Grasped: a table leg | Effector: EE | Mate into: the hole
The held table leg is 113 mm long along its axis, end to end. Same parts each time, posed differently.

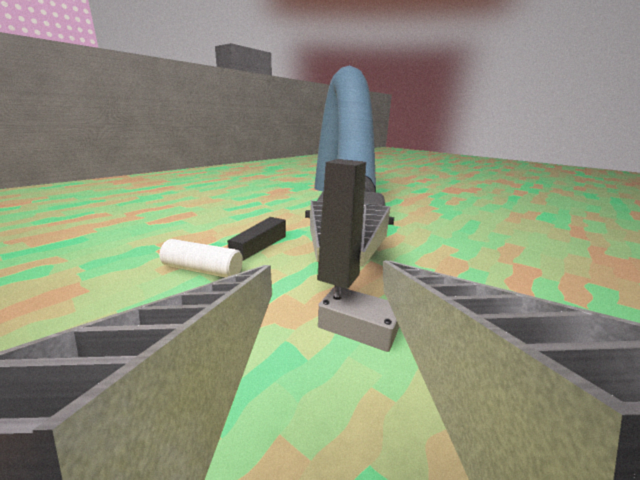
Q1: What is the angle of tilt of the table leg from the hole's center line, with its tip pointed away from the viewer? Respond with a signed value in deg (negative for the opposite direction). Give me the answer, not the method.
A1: 0

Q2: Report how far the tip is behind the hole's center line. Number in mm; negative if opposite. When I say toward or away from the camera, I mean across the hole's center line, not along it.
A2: 0.0

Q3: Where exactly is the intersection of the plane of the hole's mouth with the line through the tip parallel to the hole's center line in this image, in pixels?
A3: (337, 297)

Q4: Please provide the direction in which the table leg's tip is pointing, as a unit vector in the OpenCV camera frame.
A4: [-0.04, 0.92, 0.38]

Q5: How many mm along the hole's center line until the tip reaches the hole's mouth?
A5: 2.4 mm

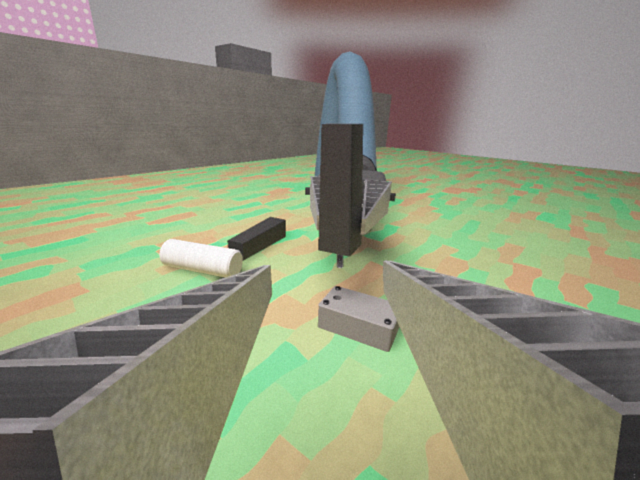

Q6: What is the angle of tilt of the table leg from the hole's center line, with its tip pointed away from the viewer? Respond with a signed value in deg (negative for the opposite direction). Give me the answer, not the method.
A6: 0

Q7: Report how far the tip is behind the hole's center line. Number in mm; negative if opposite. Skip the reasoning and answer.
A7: 4.6

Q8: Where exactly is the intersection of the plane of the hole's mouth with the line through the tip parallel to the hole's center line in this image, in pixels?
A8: (337, 294)

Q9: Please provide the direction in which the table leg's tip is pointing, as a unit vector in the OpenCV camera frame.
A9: [0.01, 0.93, 0.38]

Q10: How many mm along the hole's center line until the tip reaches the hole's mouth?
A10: 27.9 mm

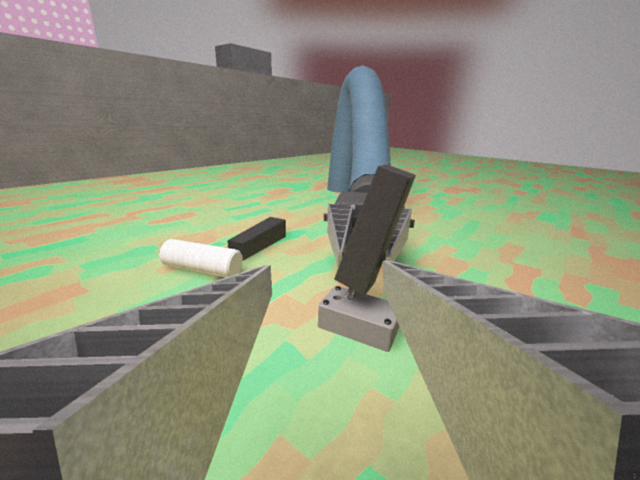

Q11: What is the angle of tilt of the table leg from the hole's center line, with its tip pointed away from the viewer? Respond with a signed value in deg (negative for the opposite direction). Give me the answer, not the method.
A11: 2

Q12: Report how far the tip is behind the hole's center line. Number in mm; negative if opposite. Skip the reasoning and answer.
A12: -1.9

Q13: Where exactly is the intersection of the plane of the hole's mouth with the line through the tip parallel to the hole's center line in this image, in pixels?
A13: (348, 299)

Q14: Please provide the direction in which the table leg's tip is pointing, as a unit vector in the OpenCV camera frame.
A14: [-0.26, 0.87, 0.42]

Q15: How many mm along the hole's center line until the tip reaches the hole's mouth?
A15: 2.2 mm

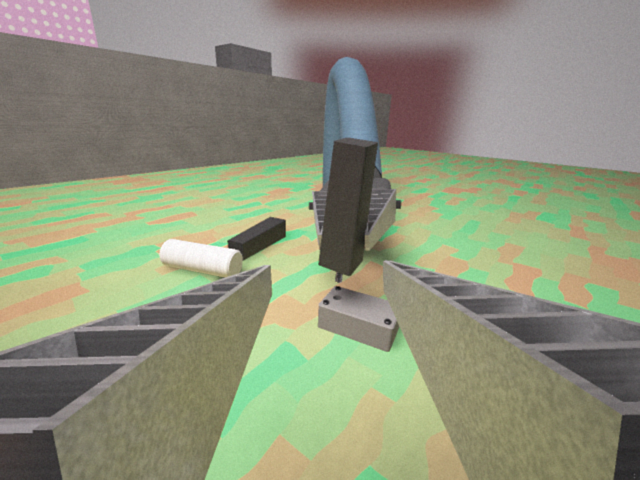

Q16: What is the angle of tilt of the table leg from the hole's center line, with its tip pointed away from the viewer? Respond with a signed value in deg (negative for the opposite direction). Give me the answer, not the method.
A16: 5

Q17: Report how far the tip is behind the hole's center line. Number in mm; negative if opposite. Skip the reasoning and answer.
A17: -2.5

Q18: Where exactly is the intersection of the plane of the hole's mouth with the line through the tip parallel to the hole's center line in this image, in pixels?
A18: (337, 299)

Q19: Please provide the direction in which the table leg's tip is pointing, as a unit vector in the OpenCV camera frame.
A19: [-0.08, 0.88, 0.47]

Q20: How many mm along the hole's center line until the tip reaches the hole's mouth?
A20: 18.1 mm

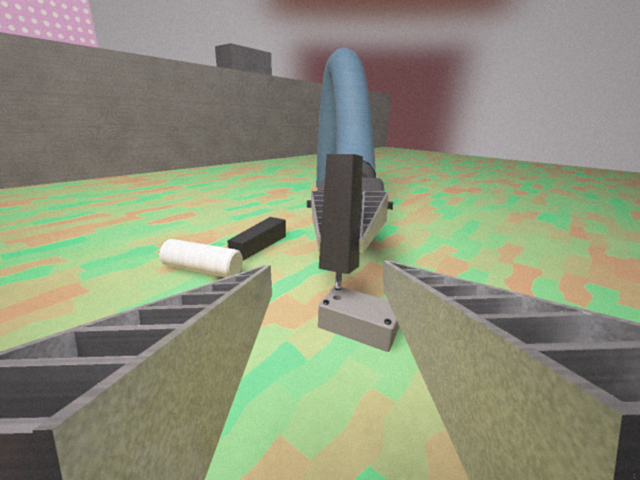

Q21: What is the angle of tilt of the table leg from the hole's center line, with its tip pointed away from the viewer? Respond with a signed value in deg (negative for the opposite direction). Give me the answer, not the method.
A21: -11

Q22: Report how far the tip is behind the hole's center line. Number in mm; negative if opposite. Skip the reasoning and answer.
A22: 7.8

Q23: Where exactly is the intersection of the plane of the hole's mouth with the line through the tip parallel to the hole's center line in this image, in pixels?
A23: (337, 292)

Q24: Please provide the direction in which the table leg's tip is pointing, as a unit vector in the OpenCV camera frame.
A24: [-0.04, 0.98, 0.20]

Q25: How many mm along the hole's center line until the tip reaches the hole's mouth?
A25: 5.8 mm

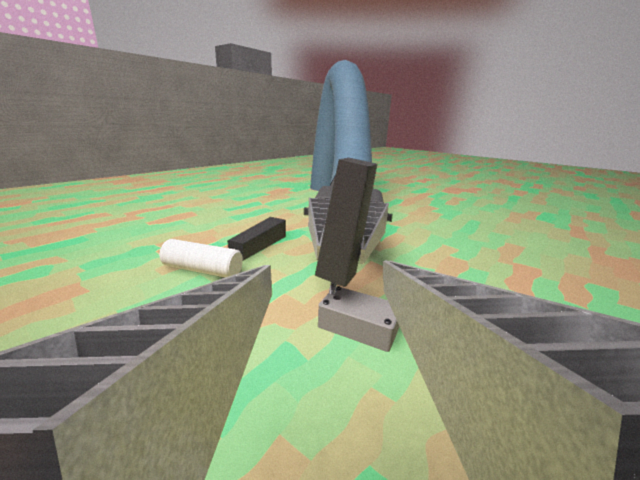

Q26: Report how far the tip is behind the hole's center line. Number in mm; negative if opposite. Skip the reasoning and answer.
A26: 1.8

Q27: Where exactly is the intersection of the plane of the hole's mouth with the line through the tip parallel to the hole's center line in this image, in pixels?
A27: (331, 296)

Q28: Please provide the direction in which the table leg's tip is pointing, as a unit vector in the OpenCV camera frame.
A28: [-0.15, 0.91, 0.38]

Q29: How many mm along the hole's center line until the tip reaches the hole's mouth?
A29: 3.6 mm

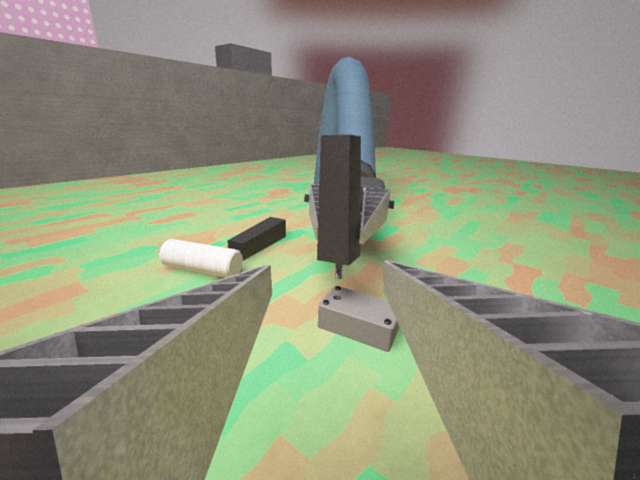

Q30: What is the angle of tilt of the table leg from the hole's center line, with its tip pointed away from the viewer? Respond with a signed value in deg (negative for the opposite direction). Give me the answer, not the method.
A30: -7

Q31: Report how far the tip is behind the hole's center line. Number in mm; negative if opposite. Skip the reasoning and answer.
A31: -1.6

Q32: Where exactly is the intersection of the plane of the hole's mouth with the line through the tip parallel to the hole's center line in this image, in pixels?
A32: (337, 298)

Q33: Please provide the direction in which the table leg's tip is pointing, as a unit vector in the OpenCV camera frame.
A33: [0.00, 0.96, 0.27]

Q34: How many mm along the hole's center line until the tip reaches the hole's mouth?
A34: 20.2 mm

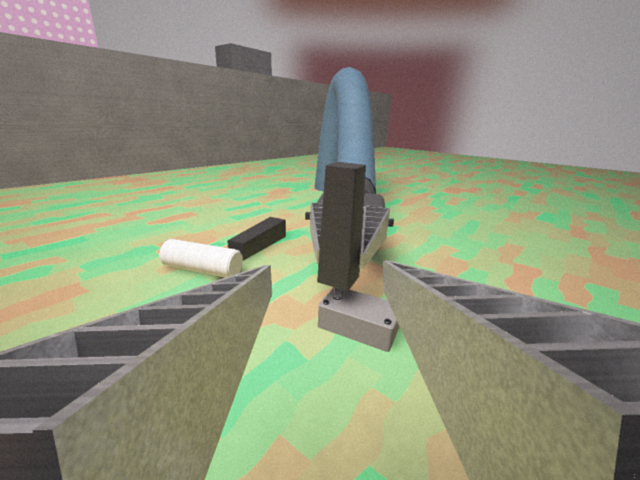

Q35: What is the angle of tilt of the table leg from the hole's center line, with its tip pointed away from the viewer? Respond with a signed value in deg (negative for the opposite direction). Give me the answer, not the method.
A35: 0

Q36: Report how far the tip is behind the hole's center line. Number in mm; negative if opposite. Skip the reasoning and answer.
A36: 0.5

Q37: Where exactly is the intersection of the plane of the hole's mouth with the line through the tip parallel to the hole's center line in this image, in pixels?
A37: (337, 297)

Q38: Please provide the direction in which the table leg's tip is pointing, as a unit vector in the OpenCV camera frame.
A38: [-0.04, 0.92, 0.38]

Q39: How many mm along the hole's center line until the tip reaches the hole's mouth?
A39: 0.1 mm
